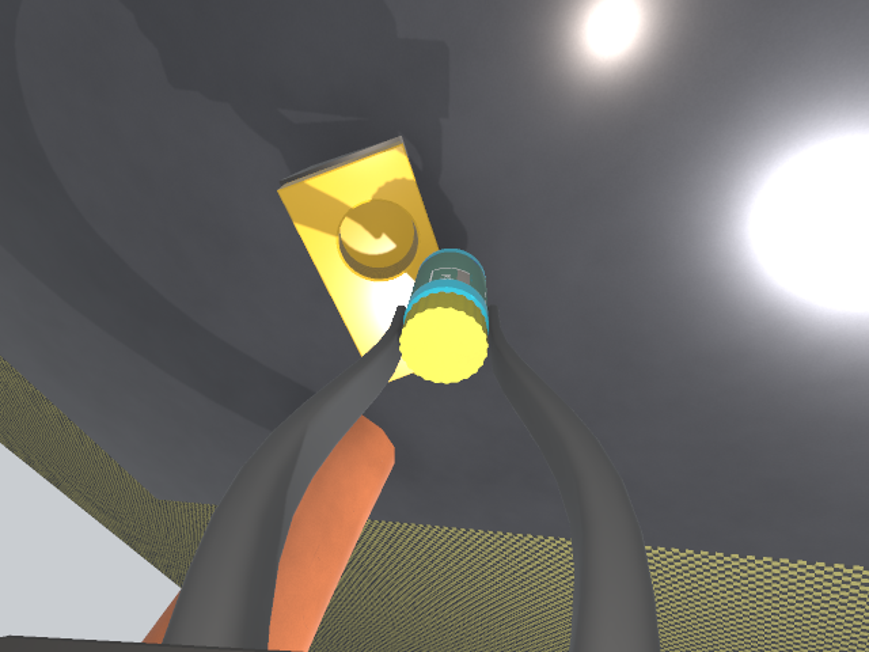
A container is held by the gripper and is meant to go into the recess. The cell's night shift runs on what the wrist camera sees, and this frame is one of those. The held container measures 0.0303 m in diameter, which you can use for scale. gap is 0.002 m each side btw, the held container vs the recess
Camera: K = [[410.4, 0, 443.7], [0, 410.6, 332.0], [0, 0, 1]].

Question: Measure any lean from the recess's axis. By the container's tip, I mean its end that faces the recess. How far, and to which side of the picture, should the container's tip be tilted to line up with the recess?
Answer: 13° to the left
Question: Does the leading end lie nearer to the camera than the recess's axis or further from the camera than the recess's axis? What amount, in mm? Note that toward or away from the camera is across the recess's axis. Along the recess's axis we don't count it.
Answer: further, 25 mm
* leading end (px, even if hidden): (451, 279)
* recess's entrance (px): (379, 242)
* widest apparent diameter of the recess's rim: 80 px
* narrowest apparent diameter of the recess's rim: 77 px
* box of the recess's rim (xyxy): [338, 201, 418, 279]
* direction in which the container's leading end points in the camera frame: [0.06, -0.49, 0.87]
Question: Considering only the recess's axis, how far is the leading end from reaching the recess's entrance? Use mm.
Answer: Unclear when looking along the axis: roughly 0 to 12 mm. A side view would help.
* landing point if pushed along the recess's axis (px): (447, 273)
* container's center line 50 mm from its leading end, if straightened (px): (479, 330)
